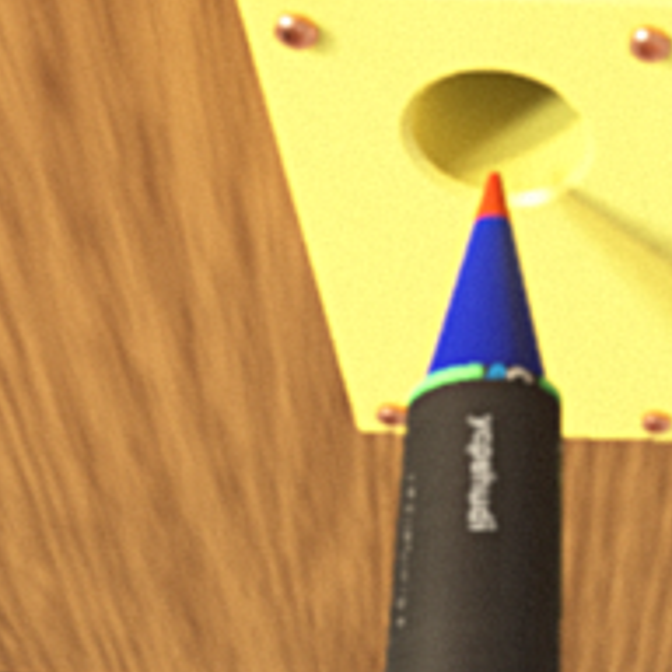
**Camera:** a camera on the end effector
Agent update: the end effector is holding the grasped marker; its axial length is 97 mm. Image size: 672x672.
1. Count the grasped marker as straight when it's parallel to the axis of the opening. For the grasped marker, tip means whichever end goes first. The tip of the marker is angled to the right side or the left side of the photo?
It is angled to the left side.
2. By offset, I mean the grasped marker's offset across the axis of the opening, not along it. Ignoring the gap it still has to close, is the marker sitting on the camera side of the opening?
No
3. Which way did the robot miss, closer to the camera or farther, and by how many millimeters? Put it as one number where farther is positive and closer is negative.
+1.2 mm
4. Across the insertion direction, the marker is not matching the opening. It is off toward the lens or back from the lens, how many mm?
Back from the lens, 1.2 mm.
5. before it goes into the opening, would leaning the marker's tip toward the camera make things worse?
yes
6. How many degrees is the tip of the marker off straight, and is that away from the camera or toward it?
7°, toward the camera
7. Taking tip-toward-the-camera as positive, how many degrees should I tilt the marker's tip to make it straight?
-7 degrees
